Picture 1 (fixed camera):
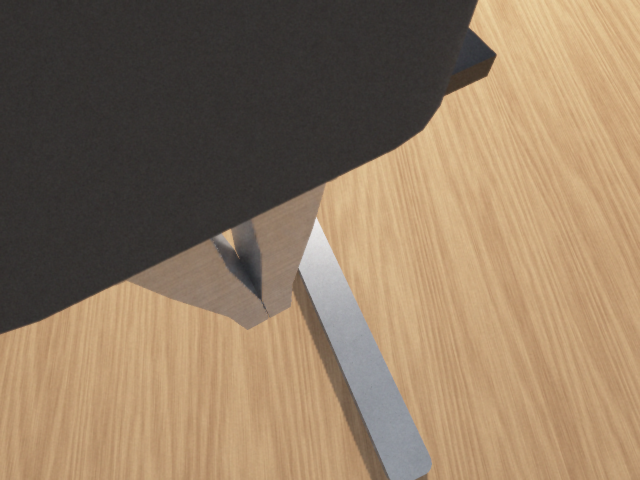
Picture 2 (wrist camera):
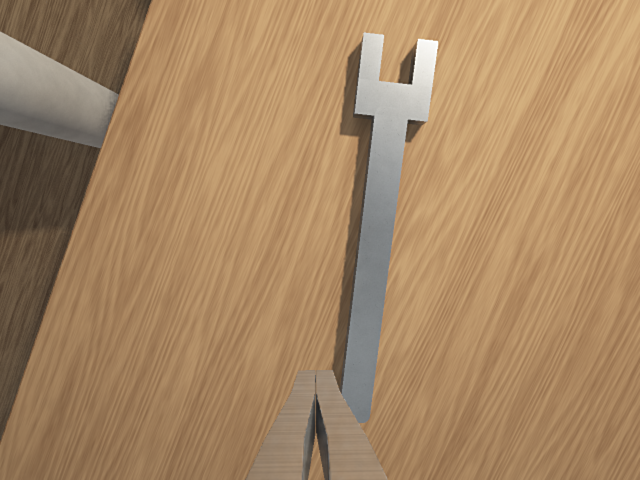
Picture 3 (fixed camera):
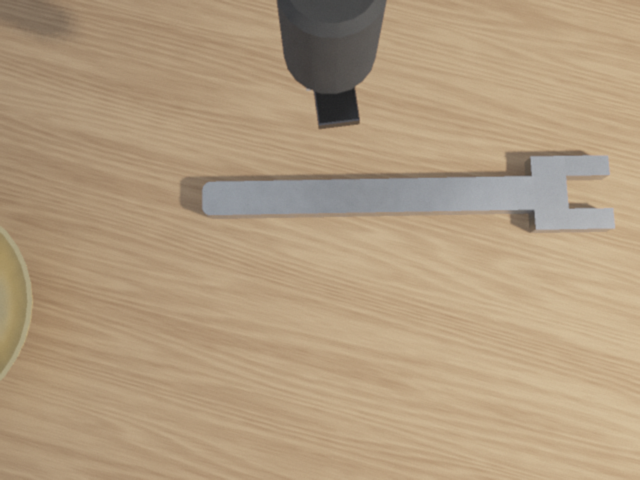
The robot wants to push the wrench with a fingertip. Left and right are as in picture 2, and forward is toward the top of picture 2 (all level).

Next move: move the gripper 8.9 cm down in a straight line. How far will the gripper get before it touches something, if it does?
All the way
